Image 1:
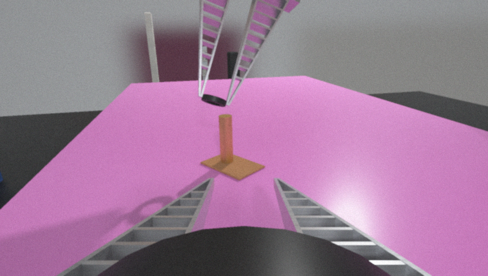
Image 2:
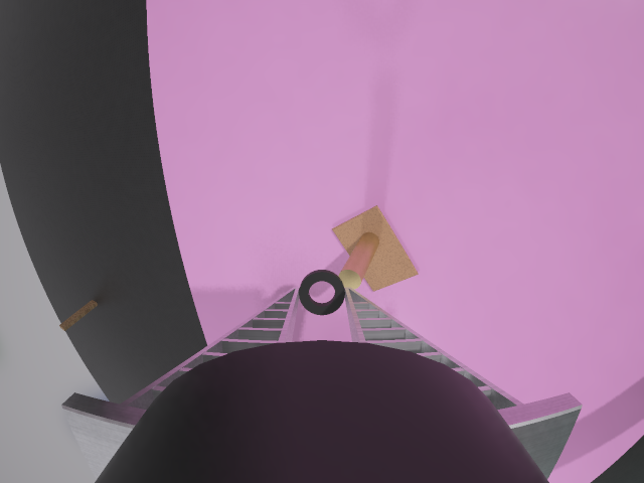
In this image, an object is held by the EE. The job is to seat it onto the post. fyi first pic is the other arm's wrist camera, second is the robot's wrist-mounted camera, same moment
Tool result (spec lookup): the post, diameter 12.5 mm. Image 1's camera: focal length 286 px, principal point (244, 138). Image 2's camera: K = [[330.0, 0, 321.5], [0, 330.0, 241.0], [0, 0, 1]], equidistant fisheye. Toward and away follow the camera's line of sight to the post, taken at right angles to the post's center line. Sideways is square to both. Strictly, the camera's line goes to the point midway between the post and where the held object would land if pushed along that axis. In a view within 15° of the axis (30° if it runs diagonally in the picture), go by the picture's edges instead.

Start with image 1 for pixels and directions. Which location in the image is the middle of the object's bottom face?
(213, 103)
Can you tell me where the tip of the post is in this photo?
(225, 115)
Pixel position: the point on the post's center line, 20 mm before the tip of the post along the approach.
(224, 94)
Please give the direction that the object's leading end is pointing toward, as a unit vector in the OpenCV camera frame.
[-0.26, 0.96, -0.06]
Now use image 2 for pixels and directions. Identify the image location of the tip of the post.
(349, 279)
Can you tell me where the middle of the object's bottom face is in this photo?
(321, 291)
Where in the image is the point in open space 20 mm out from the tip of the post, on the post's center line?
(337, 302)
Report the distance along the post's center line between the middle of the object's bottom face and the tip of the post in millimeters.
13 mm
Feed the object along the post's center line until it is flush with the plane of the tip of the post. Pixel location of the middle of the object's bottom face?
(330, 277)
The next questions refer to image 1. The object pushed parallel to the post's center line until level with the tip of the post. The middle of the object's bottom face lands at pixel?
(213, 116)
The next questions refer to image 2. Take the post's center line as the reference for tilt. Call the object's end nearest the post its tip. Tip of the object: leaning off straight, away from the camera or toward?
Away
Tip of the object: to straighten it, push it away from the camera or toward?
Toward
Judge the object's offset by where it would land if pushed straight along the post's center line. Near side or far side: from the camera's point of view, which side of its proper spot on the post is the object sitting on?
Far side
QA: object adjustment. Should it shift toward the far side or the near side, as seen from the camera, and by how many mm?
Near side, 5 mm
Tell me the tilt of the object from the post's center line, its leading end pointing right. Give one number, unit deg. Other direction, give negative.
-11
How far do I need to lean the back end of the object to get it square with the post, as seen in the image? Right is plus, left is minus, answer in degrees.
-11°
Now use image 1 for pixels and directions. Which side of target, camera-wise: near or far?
Near.
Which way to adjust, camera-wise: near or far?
Far.
